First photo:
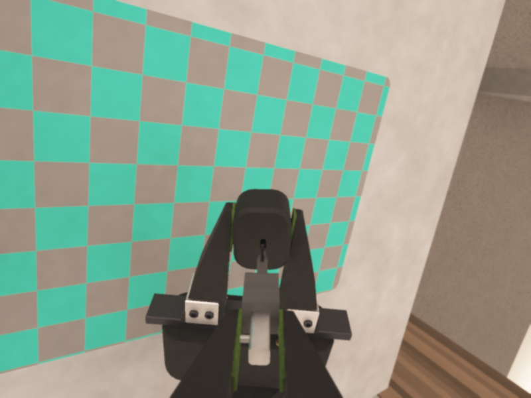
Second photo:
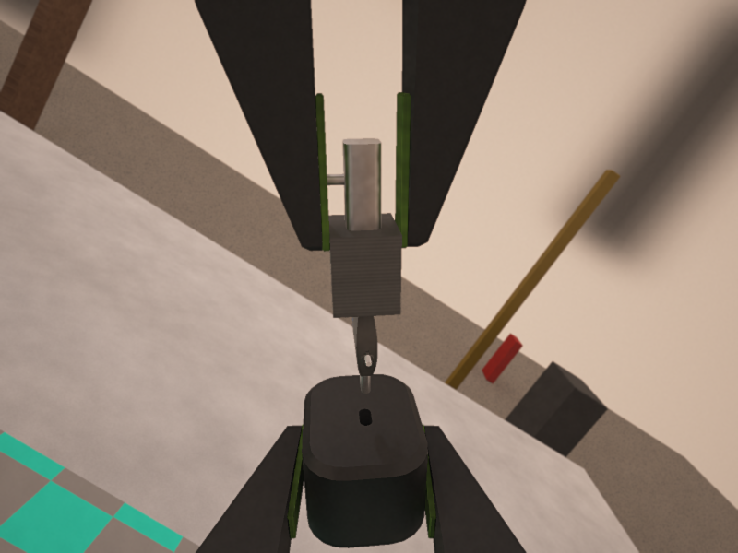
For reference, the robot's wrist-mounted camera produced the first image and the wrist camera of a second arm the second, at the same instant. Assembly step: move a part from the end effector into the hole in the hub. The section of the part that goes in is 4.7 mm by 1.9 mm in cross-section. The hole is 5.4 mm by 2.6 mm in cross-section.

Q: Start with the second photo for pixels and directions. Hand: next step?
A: It's lined up and straight, so push it straight in.
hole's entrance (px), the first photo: (263, 244)
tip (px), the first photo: (262, 254)
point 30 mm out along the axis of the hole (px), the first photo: (261, 292)
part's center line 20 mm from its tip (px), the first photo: (261, 287)
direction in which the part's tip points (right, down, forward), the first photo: [0.01, -0.46, 0.89]
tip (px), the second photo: (364, 387)
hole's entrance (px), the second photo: (365, 417)
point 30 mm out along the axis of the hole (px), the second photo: (363, 288)
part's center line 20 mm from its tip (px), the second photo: (363, 299)
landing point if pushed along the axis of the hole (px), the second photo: (365, 417)
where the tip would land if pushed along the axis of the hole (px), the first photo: (263, 244)
